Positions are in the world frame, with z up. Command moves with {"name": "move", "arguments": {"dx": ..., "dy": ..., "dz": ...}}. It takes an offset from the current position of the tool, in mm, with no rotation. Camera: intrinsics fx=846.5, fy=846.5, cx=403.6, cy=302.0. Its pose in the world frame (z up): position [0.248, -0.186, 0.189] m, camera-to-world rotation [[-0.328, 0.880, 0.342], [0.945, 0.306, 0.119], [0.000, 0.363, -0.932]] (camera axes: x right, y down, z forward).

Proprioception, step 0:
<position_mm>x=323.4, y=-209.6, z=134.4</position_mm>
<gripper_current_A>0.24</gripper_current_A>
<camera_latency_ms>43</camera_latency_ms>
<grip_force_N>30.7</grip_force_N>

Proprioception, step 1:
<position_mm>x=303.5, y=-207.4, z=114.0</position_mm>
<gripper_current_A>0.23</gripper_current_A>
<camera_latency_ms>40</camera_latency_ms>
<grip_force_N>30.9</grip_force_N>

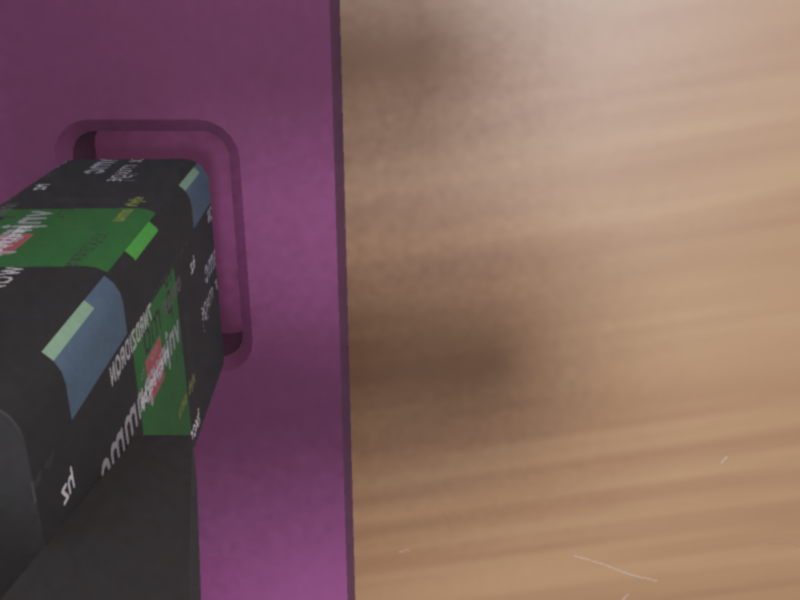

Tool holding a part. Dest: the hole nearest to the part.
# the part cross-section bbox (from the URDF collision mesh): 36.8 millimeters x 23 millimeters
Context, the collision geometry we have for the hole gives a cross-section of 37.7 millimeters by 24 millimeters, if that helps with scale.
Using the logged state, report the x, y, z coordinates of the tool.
x=303.5, y=-207.4, z=114.0
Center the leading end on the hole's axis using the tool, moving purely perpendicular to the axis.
{"name": "move", "arguments": {"dx": -3.8, "dy": 1.2, "dz": 0.0}}
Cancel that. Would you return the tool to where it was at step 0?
{"name": "move", "arguments": {"dx": 19.9, "dy": -2.2, "dz": 20.4}}
